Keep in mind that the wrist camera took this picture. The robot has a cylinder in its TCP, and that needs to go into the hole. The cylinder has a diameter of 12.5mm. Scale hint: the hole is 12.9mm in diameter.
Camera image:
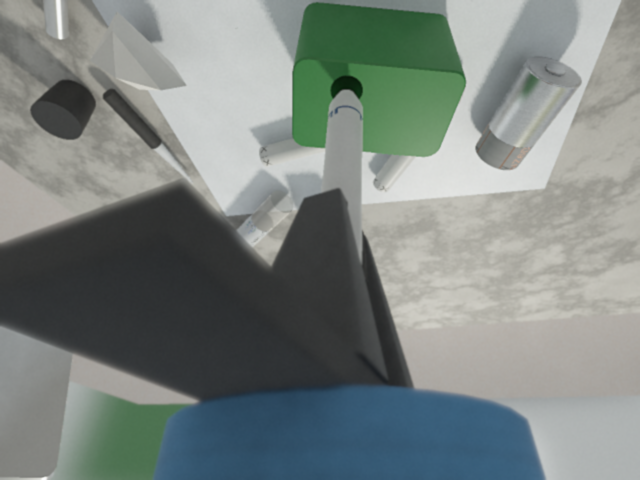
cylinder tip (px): (346, 98)
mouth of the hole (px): (346, 90)
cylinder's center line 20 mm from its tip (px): (344, 131)
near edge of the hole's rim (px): (347, 75)
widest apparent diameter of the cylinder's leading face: 18 px
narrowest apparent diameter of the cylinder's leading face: 16 px
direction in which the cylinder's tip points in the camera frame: [0.07, -0.81, 0.58]
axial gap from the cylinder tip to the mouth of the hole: 4.9 mm
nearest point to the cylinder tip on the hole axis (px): (346, 98)
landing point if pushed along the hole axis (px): (346, 90)
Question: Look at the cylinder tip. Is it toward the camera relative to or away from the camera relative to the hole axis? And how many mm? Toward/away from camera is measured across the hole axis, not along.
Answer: 0.0 mm
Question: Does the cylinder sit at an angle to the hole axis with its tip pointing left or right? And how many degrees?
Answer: 0.6 degrees right
